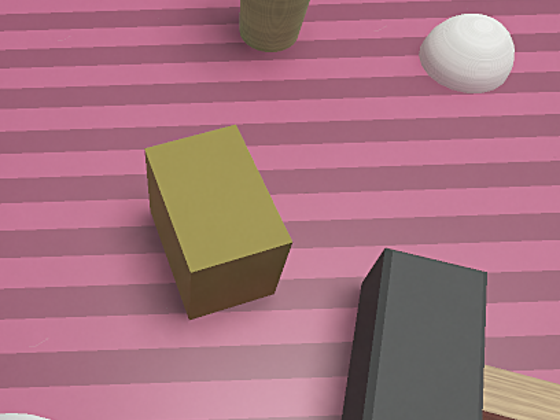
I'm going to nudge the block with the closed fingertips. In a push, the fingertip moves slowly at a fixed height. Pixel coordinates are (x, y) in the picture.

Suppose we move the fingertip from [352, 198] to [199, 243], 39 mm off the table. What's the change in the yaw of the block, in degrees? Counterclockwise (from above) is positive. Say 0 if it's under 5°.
-59
